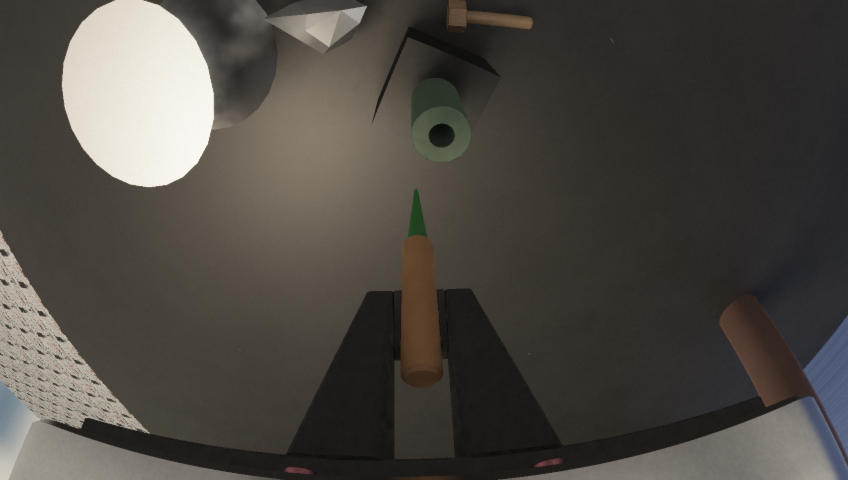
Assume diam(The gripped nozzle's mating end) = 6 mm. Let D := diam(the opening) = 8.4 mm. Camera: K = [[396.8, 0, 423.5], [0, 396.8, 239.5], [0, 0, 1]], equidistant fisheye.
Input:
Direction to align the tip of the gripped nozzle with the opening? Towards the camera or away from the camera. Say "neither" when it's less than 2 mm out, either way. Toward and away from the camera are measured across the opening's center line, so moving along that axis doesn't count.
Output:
towards

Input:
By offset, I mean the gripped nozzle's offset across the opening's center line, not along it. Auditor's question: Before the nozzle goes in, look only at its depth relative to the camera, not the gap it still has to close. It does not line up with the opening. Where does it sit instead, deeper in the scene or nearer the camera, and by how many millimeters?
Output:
Deeper in the scene, 18 mm

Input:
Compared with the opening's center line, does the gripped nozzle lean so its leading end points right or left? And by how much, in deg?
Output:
0.0 degrees

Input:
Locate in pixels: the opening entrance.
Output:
[441, 135]

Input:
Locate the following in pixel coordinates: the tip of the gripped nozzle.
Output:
[416, 190]

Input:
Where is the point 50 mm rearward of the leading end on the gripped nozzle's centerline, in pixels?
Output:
[419, 296]

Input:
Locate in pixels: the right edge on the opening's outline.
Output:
[454, 134]

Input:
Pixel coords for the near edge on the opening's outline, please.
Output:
[440, 123]

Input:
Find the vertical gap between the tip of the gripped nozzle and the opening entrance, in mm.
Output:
2 mm

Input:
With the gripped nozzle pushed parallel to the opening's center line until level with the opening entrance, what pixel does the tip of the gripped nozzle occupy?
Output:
[415, 186]

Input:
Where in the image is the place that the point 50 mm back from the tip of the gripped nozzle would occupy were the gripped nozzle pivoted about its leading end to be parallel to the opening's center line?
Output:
[419, 296]

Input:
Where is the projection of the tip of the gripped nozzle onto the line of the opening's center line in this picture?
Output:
[442, 138]
